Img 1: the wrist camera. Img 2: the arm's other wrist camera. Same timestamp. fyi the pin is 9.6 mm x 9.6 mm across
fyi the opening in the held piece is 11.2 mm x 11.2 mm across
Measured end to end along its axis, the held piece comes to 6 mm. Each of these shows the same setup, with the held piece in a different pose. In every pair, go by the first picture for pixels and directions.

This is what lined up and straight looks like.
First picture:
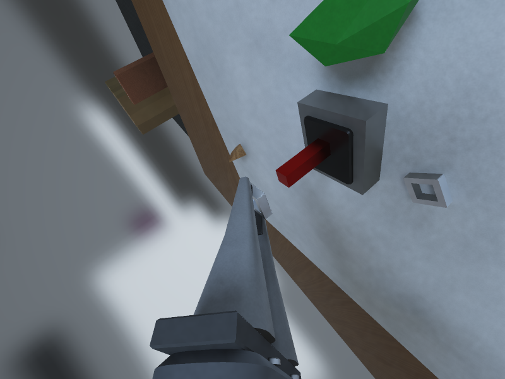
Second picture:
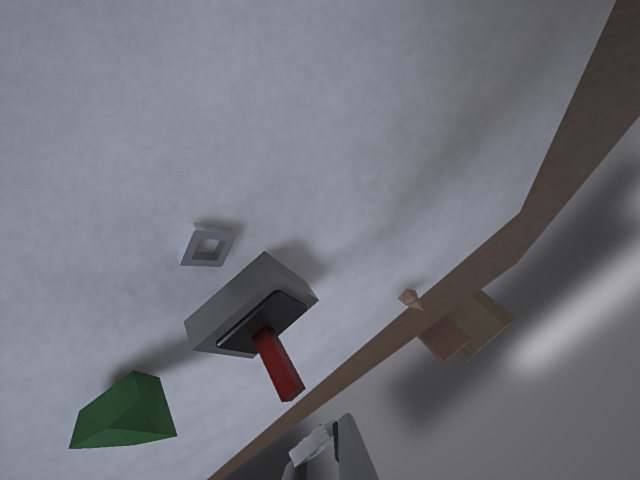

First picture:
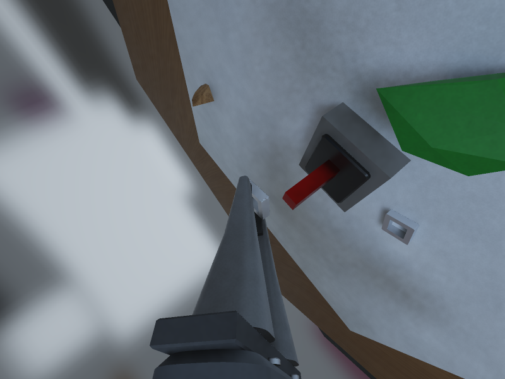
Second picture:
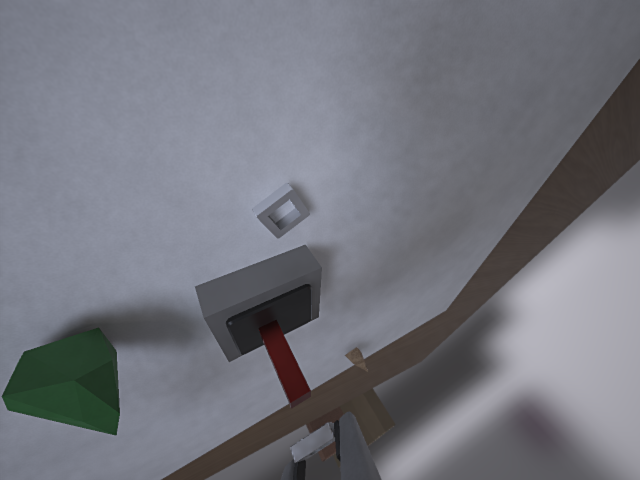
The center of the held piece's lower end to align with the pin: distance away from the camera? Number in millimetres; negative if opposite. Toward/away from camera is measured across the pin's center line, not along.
-3.0
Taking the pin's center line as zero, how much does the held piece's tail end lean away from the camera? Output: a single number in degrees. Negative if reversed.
-3
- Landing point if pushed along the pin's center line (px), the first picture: [274, 185]
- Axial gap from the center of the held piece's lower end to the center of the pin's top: 11.8 mm

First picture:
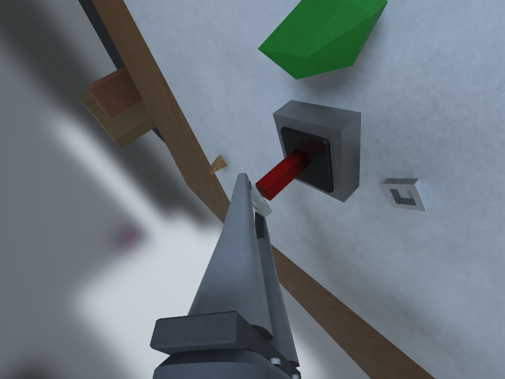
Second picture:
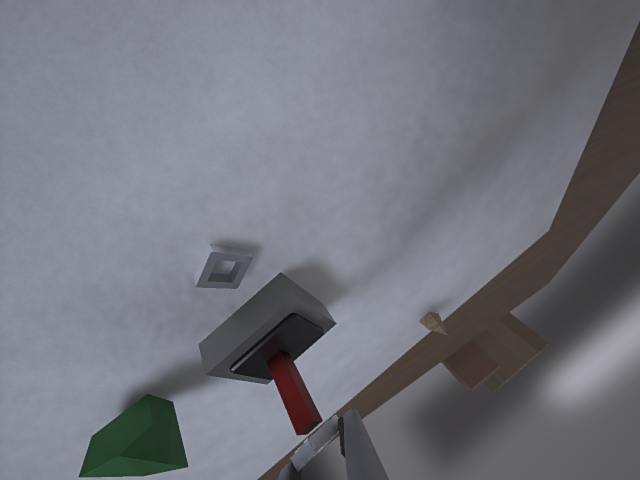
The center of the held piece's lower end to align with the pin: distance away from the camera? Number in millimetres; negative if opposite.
0.3
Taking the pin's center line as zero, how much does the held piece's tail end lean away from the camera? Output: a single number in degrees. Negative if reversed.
9
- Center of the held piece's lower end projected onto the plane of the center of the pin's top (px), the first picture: [263, 193]
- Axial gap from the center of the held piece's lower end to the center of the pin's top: 3.3 mm

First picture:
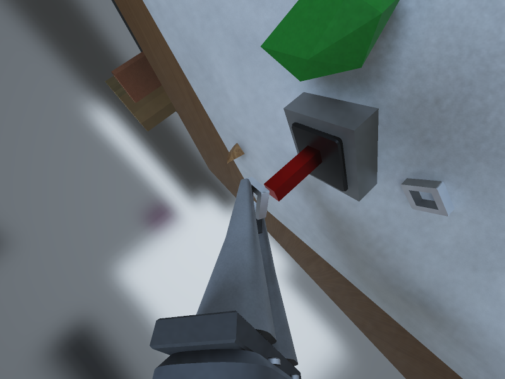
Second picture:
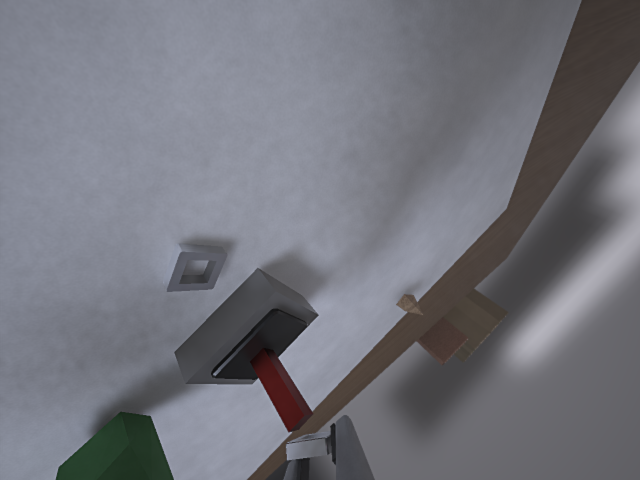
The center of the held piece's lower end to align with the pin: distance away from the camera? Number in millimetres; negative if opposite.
-2.7
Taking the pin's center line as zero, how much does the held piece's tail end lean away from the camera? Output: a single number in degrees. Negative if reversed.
-23
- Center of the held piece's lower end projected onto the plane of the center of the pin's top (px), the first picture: [267, 189]
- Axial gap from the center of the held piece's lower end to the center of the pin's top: 6.4 mm

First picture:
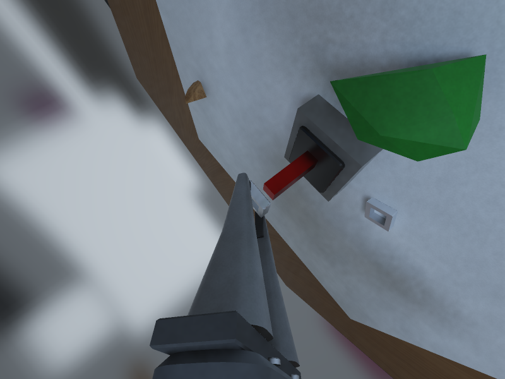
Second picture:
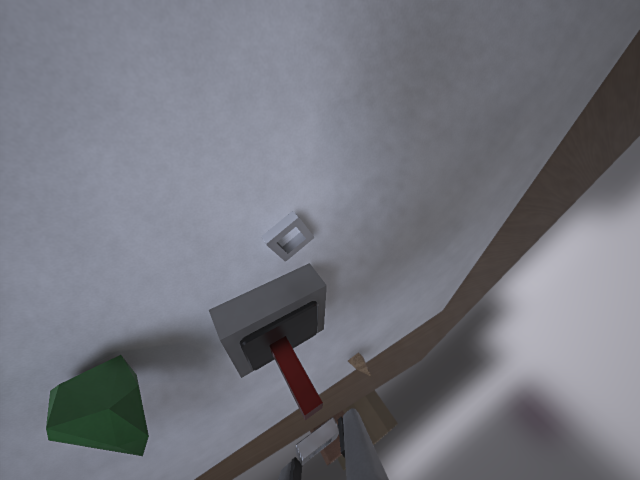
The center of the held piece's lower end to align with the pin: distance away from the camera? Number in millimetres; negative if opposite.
4.3
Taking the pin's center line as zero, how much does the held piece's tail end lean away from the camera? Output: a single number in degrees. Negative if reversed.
0
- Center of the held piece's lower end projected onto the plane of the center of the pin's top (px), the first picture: [268, 189]
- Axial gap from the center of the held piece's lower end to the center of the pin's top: 7.3 mm

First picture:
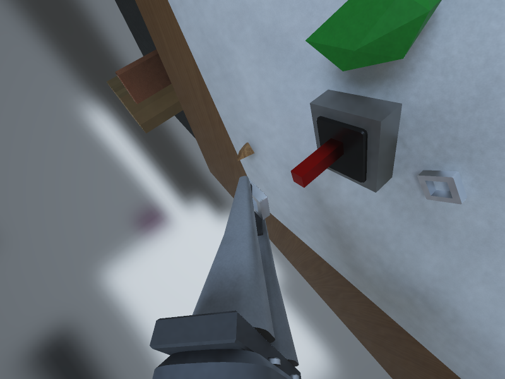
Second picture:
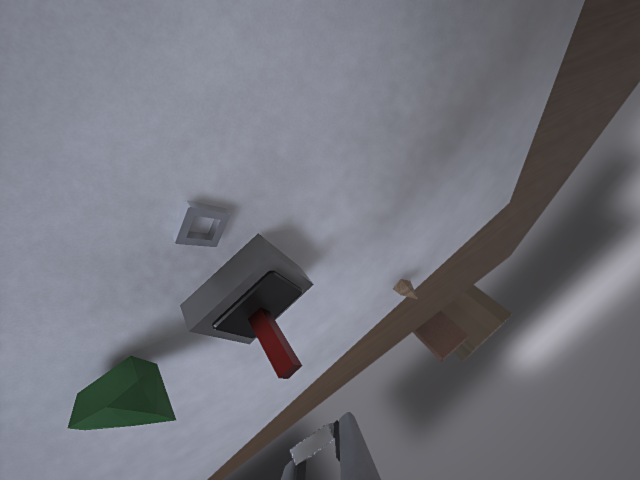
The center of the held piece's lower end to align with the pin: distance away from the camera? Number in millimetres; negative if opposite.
2.3
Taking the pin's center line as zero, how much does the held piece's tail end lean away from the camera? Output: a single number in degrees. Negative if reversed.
-4
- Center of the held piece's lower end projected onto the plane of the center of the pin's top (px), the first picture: [291, 170]
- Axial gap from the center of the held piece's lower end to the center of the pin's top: 26.3 mm
